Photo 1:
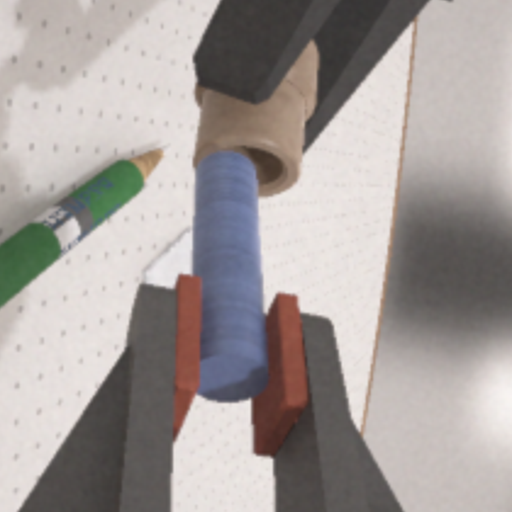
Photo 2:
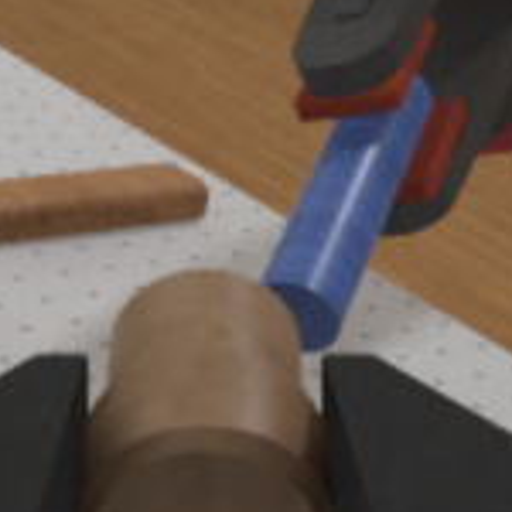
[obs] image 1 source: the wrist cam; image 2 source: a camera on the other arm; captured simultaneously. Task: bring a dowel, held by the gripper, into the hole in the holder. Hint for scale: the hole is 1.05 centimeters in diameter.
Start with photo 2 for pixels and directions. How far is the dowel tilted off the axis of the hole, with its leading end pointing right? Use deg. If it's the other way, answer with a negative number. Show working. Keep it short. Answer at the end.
Leading end at (294, 318)
30 mm back along its center line: (383, 116)
If it were straight, that would be at (282, 145)
The difference has a component of 100.2 px right
At about 10.3 px/mm, that's 100.2 / 10.3 = 9.7 mm
Its back end leans asin(9.7 / 30) = 19° that way, so its leading end points left
So: -19
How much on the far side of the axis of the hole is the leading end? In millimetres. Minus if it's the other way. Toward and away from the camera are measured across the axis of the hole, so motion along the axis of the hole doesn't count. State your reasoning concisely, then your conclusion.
Photo 2: leading end at (294, 318), hole at (204, 345)
Photo 1: leading end at (225, 176), hole at (246, 170)
Let g be the gap along the axis, d the offset away from photo 2's camera, and s the offset to the right in photo 2
s ≈ 7.6 mm
In photo 2 it looks 2.3 mm out along the axis: 0.58 g - 0.82 d + 0.03 s = 2.3
In photo 1 it looks 1.0 mm out along the axis: 0.83 g + 0.06 d - 0.56 s = 1.0
Solving: g = 6.2 mm, d = 1.9 mm
So: 1.9
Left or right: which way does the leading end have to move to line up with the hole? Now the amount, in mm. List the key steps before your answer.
Leading end at (294, 318), hole at (204, 345)
Gap along the axis ≈ 6.2 mm
Pushed straight in, it lands at (297, 361)
Its miss has a component of 92.0 px right
Scale that way ≈ 12.17 px/mm
Offset = 92.0 / 12.17 = 7.6 mm
So: Left, 7.6 mm
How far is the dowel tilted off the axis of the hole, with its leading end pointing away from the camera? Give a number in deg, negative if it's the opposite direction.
8
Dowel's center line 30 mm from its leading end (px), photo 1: (228, 354)
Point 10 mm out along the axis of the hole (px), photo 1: (239, 231)
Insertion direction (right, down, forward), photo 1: [0.11, -0.89, 0.44]
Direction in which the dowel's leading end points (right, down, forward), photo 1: [-0.01, -0.70, 0.71]
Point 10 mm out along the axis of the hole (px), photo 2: (204, 278)
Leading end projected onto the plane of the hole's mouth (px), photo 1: (230, 138)
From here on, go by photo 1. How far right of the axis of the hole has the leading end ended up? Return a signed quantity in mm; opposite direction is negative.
-2.7
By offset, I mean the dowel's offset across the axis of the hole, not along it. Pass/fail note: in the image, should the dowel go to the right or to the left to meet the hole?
To the right
